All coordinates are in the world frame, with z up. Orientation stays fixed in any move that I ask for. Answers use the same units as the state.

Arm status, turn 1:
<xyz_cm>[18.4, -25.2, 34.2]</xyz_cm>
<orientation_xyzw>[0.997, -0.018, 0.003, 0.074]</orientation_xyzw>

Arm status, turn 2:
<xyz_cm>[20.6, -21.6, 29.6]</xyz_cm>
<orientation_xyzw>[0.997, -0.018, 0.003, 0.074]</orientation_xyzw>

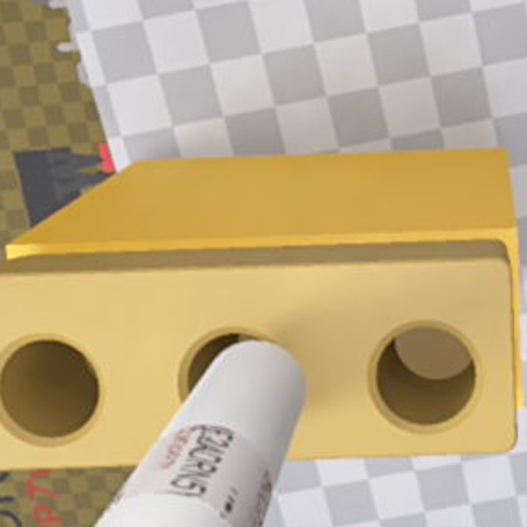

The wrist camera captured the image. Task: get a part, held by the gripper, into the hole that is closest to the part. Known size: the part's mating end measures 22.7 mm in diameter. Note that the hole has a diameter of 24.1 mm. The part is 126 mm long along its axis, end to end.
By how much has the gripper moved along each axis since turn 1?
[2.2, 3.6, -4.6]
